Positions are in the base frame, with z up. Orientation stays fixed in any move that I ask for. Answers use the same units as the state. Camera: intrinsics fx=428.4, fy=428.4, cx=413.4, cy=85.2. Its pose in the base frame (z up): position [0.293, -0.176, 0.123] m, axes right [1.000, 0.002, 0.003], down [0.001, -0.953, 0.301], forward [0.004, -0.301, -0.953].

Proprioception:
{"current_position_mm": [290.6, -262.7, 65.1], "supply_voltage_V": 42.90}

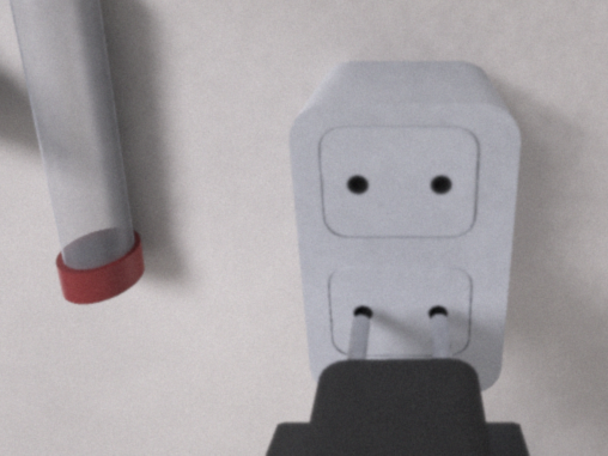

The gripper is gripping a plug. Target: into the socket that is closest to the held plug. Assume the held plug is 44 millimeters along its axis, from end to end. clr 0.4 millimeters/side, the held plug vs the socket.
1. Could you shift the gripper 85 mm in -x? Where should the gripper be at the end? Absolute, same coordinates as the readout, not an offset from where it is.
[205.6, -262.7, 65.1]
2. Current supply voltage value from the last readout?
42.90 V
